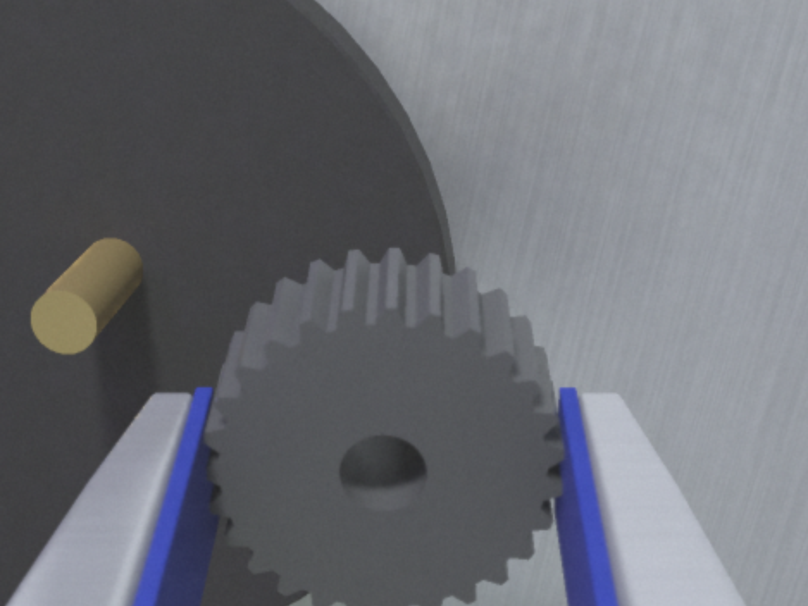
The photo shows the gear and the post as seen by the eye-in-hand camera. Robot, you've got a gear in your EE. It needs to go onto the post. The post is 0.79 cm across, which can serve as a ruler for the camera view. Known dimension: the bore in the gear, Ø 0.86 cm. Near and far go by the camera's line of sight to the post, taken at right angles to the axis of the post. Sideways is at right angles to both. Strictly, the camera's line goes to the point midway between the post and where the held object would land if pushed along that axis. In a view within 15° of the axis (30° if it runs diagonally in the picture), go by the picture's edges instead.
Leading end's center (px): (386, 402)
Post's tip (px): (63, 322)
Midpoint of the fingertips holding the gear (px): (387, 448)
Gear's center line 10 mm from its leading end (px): (384, 448)
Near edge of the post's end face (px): (77, 295)
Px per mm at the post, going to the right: 8.8
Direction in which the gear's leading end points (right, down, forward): [0.00, -0.46, 0.89]
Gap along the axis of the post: 13.8 mm
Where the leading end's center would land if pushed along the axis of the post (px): (400, 355)
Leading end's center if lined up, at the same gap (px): (24, 366)

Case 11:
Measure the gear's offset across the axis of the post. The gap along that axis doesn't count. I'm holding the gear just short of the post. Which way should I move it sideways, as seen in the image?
Left.

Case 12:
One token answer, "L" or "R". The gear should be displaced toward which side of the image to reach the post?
L

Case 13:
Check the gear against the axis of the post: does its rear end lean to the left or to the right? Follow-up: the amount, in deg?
Right, 7 degrees

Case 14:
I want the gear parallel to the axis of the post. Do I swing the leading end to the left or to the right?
Right

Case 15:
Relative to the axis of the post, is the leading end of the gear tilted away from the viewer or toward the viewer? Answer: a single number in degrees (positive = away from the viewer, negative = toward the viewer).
-1
